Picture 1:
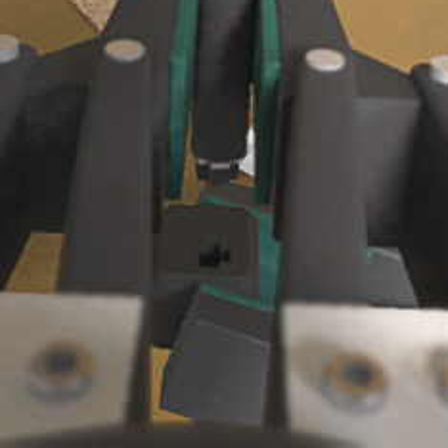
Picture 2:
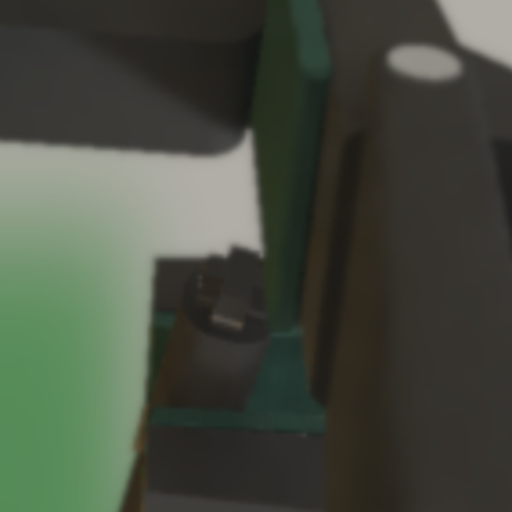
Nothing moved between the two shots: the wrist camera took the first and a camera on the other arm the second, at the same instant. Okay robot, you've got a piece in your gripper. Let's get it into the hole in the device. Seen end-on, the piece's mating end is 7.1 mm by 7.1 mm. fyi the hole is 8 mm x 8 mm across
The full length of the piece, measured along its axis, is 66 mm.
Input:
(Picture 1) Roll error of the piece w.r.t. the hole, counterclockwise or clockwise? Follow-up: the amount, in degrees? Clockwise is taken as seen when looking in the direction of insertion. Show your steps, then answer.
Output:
Across its tip, its midline runs from (195, 176) to (236, 175)
Matched to the hole, that would run from (195, 175) to (236, 177)
So it's rolled about 10° counterclockwise
=> Counterclockwise, 10 deg

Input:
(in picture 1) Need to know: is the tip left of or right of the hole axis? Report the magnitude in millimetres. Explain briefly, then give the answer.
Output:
Tip at (216, 176), hole at (209, 254)
Gap along the axis ≈ 23.8 mm
Pushed straight in, it lands at (210, 289)
Its miss has a component of 2.8 px right
Scale that way ≈ 5.36 px/mm
Offset = 2.8 / 5.36 = 0.5 mm
=> Right, 0.5 mm

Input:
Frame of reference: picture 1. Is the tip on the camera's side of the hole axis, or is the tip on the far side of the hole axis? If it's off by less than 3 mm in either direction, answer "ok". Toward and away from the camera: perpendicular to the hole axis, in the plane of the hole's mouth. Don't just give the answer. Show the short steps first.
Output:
Picture 1: tip at (216, 176), hole at (209, 254)
Picture 2: tip at (240, 271), hole at (156, 92)
Let g be the gap along the axis, d the offset away from picture 1's camera, and s the offset to the right in picture 1
s ≈ 0.5 mm
In picture 1 it looks 12.9 mm out along the axis: 0.8 g + 0.6 d = 12.9
In picture 2 it looks 10.3 mm across the axis (right is positive): -1.0 d + 0.04 s = 10.3
Solving: g = 23.8 mm, d = -10.3 mm
=> Camera's side

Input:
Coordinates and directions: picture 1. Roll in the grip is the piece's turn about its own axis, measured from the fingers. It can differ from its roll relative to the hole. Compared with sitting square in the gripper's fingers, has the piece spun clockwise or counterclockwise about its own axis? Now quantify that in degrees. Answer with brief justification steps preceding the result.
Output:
Across its tip, its midline runs from (195, 176) to (236, 175)
Square in the fingers, that would run from (195, 175) to (236, 177)
So it's rolled about 10° counterclockwise
=> Counterclockwise, 10 deg

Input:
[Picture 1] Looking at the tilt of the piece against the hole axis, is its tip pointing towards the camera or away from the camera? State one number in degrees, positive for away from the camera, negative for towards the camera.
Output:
-6

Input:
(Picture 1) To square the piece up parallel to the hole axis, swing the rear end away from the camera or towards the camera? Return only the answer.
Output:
Towards
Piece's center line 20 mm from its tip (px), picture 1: (223, 66)
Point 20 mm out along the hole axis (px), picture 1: (213, 163)
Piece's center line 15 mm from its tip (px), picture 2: (211, 363)
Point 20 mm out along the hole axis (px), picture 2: (141, 235)
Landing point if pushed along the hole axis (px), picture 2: (267, 104)

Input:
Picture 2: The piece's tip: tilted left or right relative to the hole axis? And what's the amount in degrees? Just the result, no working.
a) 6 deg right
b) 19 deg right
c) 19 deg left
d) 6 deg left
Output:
a
